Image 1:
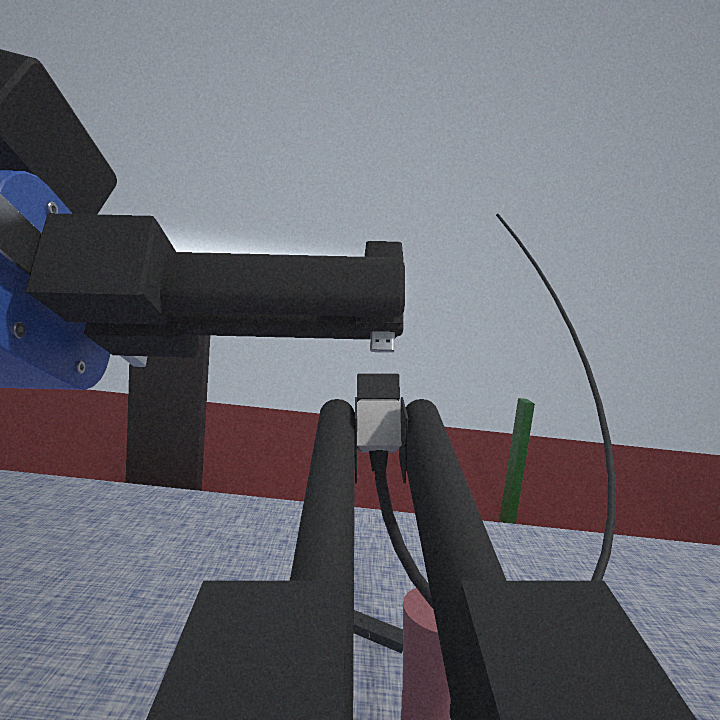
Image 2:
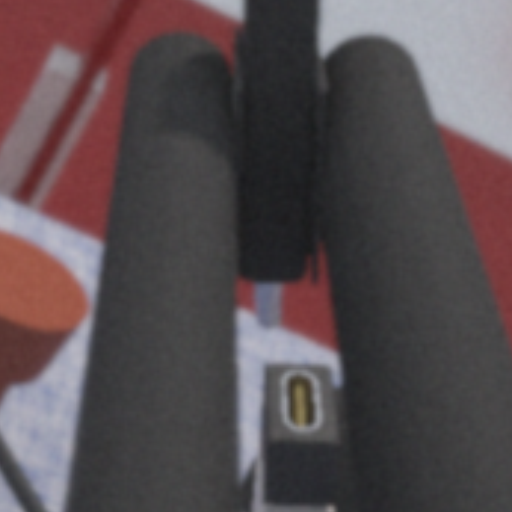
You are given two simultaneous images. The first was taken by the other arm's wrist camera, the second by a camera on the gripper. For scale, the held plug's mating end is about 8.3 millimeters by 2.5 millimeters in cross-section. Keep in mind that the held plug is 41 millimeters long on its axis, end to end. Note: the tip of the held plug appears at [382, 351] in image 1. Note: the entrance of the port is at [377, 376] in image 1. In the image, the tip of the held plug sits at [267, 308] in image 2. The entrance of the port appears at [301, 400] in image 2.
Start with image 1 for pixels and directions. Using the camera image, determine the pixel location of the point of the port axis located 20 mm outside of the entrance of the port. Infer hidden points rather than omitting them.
[376, 319]
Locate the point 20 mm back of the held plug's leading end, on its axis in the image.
[383, 298]
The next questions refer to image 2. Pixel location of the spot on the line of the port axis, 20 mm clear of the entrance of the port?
[315, 237]
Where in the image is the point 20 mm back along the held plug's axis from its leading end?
[274, 135]
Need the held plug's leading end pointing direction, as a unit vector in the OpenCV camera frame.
[-0.03, 0.95, 0.30]
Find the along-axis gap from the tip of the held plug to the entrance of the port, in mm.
10.0
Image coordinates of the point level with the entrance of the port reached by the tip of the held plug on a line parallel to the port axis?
[261, 387]
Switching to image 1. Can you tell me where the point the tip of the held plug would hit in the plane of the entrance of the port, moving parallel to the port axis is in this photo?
[382, 380]
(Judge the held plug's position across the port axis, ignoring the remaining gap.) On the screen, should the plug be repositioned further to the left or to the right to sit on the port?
It should be repositioned further to the left.
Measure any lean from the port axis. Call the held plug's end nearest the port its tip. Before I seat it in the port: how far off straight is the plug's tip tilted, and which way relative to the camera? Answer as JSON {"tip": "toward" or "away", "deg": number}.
{"tip": "toward", "deg": 1.6}
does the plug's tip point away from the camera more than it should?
no
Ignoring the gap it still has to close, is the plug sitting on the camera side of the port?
No
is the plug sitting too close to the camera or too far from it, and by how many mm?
too far from the camera, 4.3 mm
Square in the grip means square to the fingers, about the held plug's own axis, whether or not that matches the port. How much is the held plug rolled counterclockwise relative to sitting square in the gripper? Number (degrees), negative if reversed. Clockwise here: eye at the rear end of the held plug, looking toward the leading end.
0.0
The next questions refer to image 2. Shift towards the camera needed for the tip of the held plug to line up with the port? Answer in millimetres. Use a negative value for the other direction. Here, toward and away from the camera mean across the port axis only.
+1.5
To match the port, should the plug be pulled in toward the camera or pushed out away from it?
Pulled in
